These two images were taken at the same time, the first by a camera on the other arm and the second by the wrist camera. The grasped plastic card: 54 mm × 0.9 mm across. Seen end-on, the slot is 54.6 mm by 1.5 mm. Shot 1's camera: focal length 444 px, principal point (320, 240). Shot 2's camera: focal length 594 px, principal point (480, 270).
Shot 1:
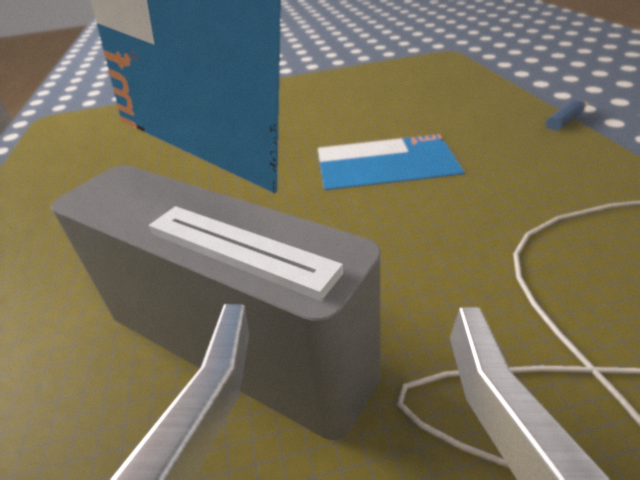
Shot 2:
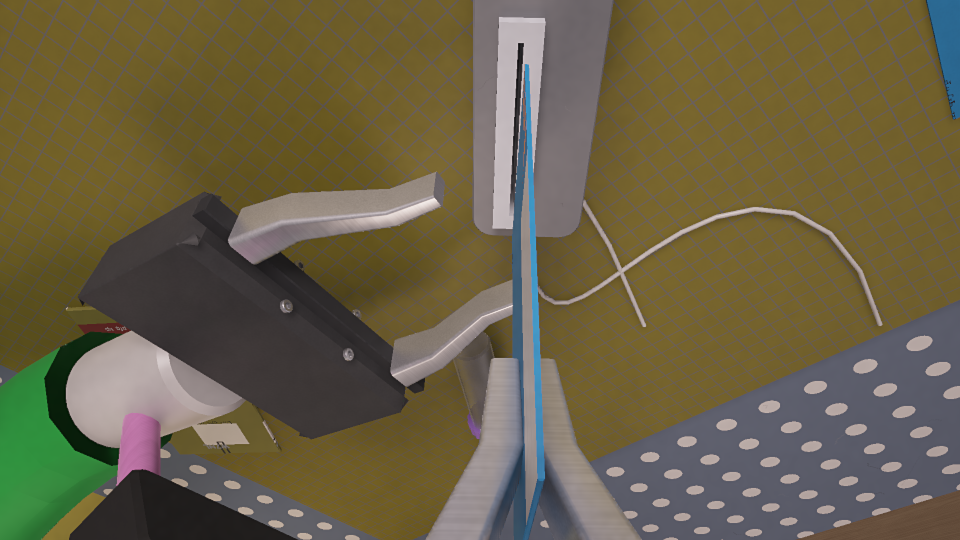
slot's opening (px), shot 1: (237, 243)
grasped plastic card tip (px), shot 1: (193, 154)
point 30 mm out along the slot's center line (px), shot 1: (213, 151)
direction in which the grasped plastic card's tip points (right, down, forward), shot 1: [-0.08, 0.72, 0.69]
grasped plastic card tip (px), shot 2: (519, 162)
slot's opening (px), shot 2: (515, 138)
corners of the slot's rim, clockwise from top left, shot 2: (517, 46), (523, 46), (513, 214), (509, 213)
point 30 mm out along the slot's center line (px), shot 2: (516, 197)
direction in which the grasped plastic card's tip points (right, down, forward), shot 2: [0.03, -0.79, 0.62]
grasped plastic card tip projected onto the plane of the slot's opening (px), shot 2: (518, 111)
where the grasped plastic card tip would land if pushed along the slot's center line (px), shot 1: (217, 234)

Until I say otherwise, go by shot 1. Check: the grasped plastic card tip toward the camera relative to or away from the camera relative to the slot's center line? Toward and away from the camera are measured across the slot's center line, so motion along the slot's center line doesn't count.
away

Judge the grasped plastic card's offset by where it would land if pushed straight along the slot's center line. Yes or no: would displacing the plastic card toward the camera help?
Yes

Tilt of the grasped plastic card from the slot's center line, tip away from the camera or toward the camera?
away

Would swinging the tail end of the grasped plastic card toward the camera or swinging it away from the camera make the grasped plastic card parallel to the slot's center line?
away

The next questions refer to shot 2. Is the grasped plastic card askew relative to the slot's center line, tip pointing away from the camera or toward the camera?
toward

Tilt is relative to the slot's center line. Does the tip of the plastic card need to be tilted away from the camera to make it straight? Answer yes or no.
yes
